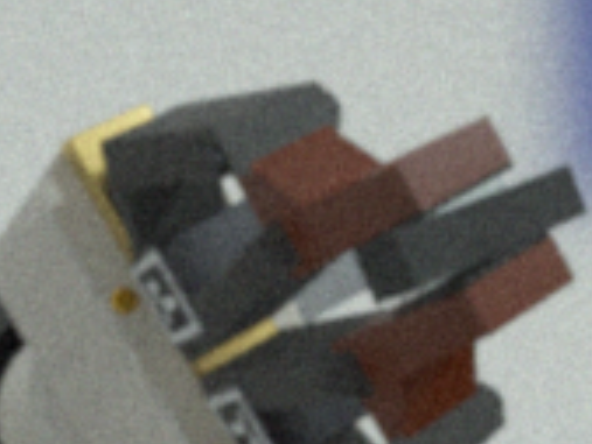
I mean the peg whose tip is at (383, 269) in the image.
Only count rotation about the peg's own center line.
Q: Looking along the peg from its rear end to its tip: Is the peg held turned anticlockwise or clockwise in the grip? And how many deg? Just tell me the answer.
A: 4° anticlockwise
